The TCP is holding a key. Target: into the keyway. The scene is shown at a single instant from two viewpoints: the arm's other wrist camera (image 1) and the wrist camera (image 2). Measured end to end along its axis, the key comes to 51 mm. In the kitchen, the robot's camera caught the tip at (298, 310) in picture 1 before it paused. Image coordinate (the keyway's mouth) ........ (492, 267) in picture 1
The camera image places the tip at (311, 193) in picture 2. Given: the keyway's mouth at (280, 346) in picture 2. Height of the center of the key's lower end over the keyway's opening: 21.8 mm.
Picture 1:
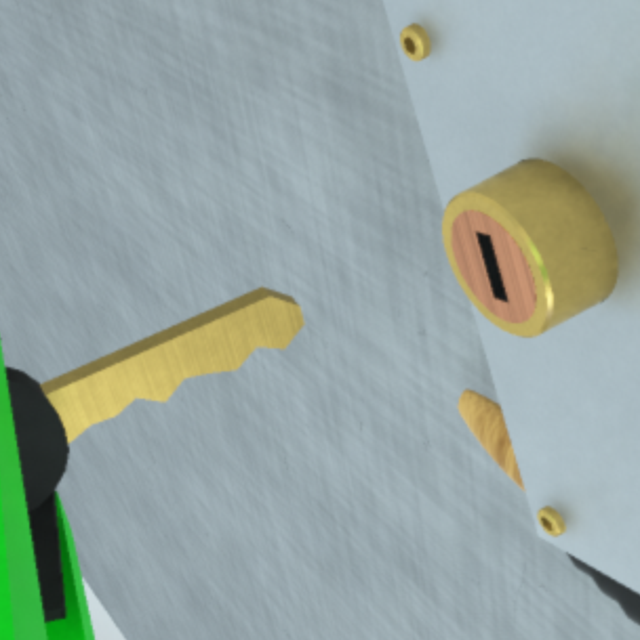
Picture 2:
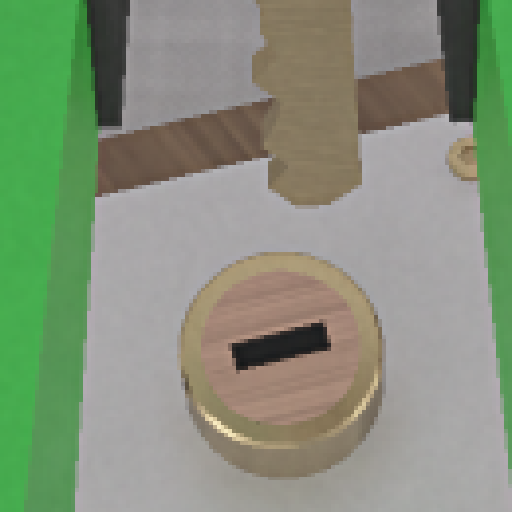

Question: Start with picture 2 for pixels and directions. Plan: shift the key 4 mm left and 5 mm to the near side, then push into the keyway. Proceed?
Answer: No. Swing the key's rear end 9° to the near side, pivoting on its tip. Twist it 13° counterclockwise, as seen from its rear end. Then make that move, and slide it straight in.
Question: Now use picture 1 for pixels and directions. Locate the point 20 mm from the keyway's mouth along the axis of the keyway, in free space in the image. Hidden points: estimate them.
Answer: (342, 346)
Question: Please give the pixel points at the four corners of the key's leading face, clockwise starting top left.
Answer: (291, 296), (300, 306), (304, 323), (296, 313)
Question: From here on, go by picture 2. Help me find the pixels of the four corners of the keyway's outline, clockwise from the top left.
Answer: (229, 343), (324, 320), (331, 349), (236, 372)
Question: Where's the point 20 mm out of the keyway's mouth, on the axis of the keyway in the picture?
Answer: (271, 262)
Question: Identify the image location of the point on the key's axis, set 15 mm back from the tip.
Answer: (301, 90)
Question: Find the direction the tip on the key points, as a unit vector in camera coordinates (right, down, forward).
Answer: [0.09, 0.66, 0.75]
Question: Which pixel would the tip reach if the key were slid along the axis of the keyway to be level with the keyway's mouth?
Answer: (318, 290)
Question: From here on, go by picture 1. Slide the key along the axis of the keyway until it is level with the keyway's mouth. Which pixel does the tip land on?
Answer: (459, 225)
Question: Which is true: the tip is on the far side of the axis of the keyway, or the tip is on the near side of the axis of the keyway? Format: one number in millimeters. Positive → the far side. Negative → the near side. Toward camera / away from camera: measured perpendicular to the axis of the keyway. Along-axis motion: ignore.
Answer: 2
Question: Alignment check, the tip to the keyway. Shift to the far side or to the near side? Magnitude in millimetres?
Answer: near side, 2 mm
